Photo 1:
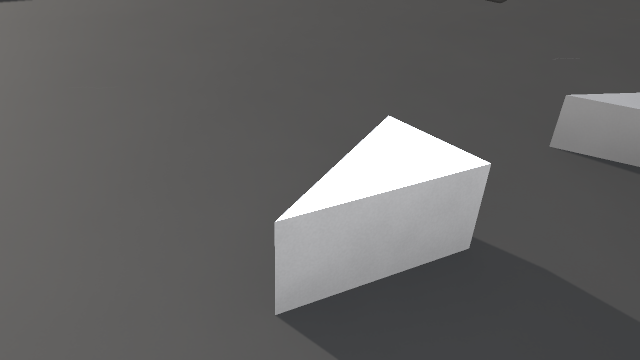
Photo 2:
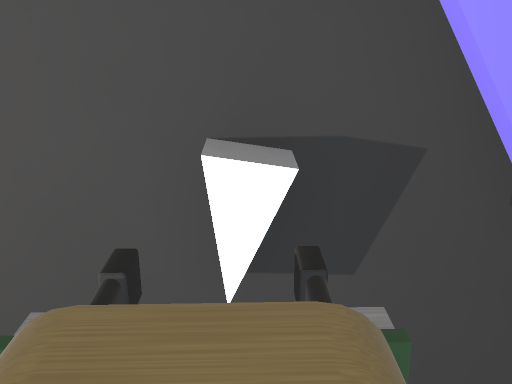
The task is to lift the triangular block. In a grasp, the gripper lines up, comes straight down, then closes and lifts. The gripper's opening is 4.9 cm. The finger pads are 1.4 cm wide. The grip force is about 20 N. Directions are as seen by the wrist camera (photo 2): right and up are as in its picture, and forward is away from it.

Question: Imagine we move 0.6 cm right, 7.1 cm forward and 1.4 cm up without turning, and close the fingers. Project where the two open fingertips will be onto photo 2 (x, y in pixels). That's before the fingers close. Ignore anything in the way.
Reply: (189, 217) and (295, 215)

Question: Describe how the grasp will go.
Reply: It's held firmly, and lifts cleanly.
